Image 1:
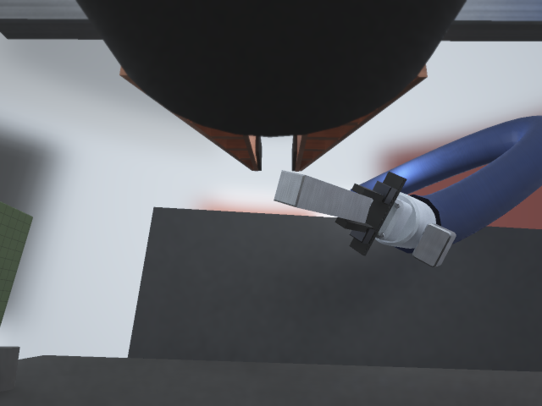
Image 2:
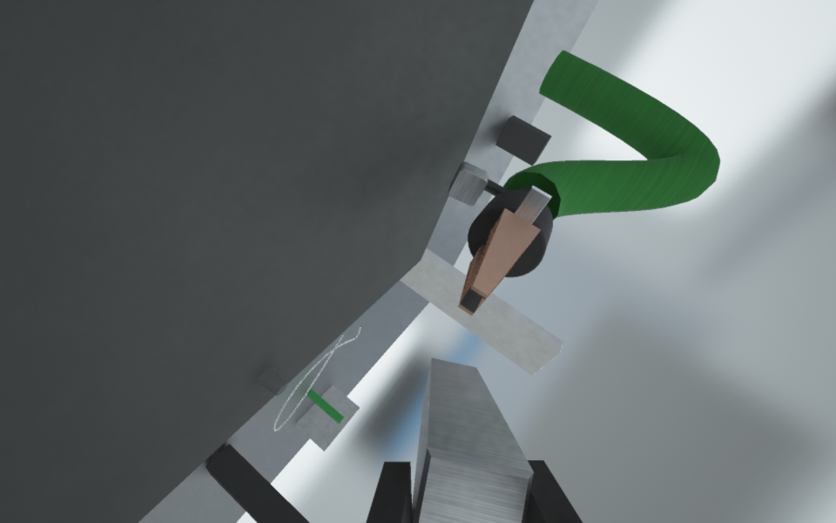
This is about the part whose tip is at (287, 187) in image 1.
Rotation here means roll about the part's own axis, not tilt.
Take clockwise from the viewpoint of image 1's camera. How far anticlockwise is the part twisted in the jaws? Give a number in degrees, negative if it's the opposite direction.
13
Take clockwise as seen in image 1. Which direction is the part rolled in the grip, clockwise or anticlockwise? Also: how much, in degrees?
anticlockwise, 13°
